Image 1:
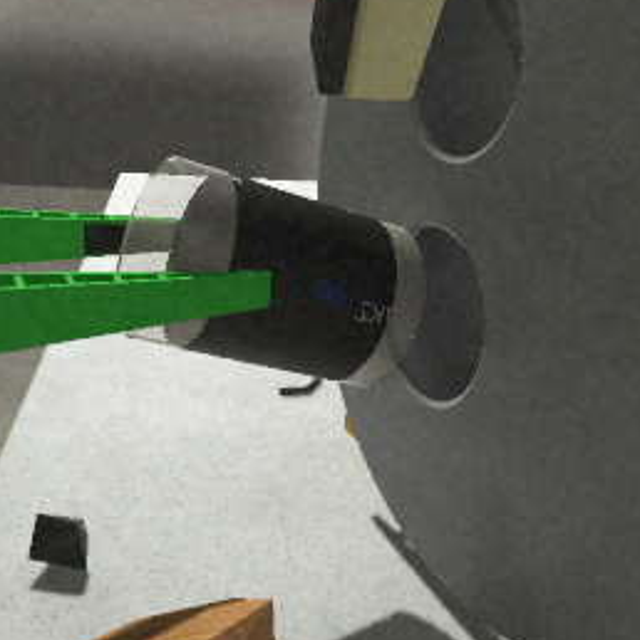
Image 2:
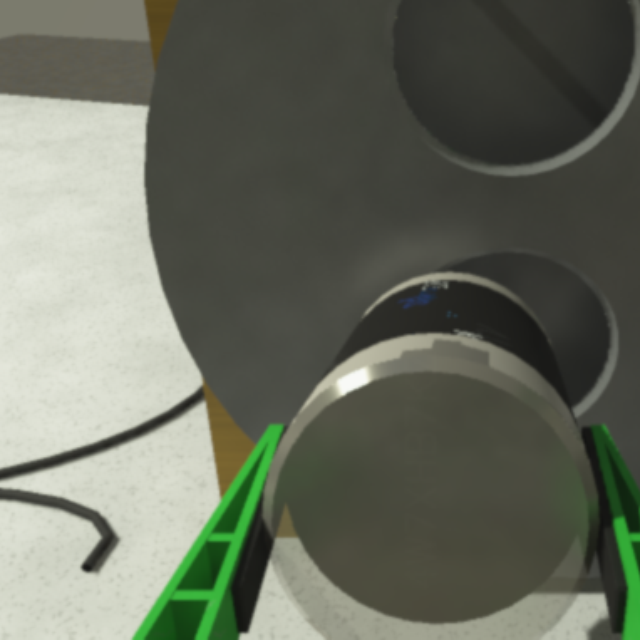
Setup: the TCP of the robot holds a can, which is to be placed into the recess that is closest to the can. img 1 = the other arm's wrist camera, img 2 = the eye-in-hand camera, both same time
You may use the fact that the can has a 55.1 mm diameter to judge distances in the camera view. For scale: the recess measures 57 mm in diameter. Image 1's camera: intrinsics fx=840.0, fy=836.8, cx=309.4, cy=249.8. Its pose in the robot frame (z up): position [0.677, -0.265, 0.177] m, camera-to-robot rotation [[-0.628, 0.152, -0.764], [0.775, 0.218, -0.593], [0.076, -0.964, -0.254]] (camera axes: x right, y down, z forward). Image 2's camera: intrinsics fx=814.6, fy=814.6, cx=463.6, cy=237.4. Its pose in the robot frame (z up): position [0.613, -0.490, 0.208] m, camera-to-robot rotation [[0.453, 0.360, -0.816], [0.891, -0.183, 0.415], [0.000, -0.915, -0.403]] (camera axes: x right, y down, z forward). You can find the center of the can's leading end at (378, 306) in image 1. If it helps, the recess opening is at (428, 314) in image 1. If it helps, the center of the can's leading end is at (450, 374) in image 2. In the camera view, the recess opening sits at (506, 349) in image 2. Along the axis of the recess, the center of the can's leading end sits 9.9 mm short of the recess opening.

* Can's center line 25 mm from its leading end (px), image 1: (315, 289)

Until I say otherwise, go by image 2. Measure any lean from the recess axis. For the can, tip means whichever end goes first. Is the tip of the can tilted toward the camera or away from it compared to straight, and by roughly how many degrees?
Away from the camera, 17°

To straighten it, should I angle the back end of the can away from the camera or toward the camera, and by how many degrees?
Away from the camera, 17 degrees
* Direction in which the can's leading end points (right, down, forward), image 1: [0.86, 0.25, 0.45]
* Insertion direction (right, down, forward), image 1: [0.91, -0.04, 0.41]
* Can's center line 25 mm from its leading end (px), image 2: (445, 406)
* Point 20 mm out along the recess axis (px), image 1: (374, 318)

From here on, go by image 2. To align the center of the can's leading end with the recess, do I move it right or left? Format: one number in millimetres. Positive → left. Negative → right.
-15.2

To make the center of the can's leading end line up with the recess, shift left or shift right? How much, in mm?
15.2 mm right
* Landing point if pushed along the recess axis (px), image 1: (404, 304)
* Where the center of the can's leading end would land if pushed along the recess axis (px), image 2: (450, 354)
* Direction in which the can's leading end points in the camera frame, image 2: [0.02, -0.12, 0.99]

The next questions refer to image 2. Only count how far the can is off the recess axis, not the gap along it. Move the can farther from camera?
No

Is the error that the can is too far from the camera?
Yes

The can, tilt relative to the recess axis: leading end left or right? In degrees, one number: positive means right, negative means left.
1

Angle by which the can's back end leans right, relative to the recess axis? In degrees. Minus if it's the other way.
-1
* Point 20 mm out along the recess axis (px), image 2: (510, 391)

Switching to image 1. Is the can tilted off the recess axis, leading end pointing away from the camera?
Yes

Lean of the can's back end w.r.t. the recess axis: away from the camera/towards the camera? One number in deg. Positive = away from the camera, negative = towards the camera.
-5
